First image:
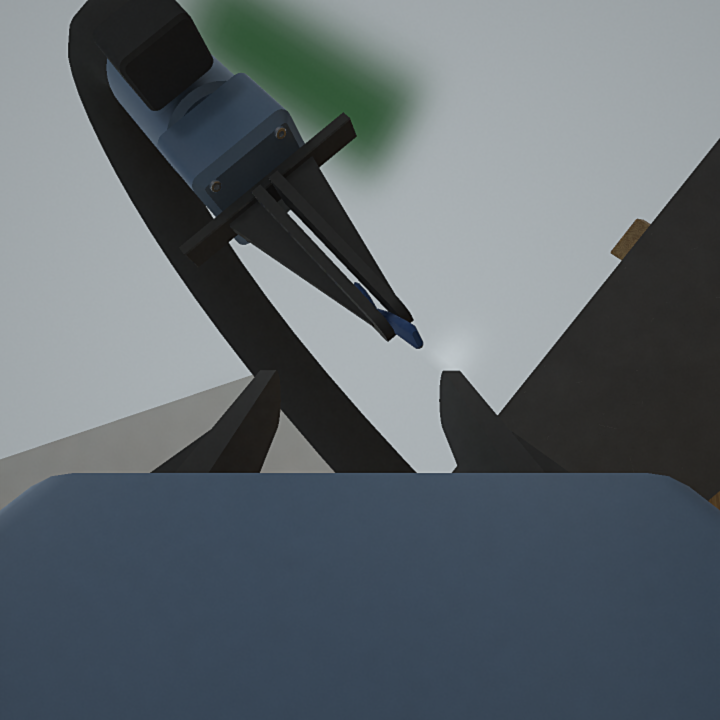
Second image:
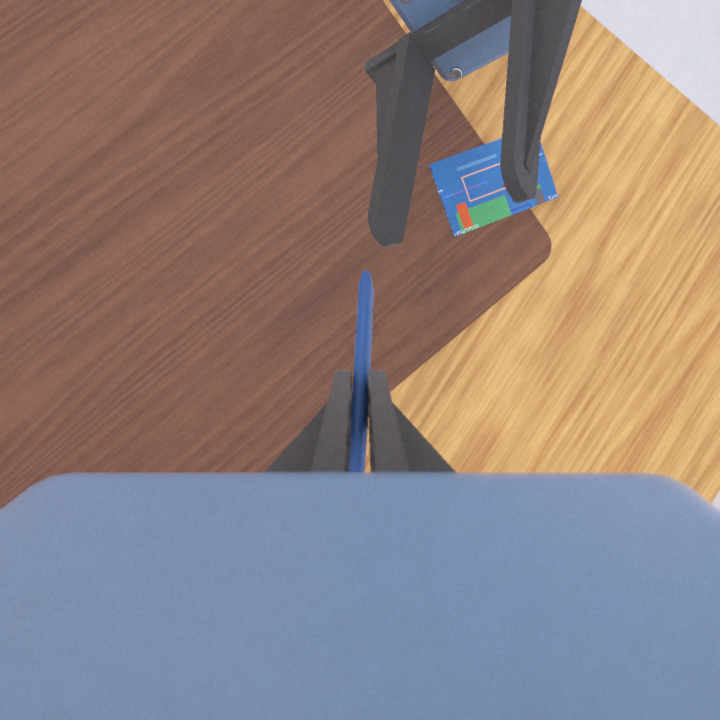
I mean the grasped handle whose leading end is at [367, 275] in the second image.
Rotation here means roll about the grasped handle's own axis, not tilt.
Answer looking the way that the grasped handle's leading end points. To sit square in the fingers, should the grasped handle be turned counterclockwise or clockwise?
clockwise
